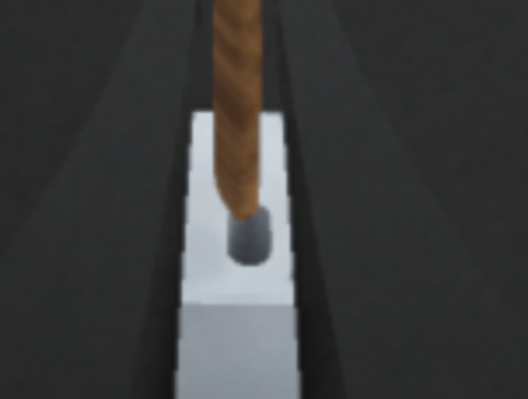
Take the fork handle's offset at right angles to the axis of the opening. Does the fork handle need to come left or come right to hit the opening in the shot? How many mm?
Right, 3.0 mm
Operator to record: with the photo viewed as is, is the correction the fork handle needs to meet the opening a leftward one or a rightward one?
Rightward
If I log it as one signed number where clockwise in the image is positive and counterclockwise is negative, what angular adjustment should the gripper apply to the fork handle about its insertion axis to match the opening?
24°
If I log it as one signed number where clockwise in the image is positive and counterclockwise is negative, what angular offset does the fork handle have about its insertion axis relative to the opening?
-24°
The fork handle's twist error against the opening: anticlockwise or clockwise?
The twist error is anticlockwise.
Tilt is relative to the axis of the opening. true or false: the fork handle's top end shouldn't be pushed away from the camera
true
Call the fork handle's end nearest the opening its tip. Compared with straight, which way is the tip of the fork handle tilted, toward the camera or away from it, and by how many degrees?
Toward the camera, 10°
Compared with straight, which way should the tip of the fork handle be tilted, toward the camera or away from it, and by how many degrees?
Away from the camera, 10°
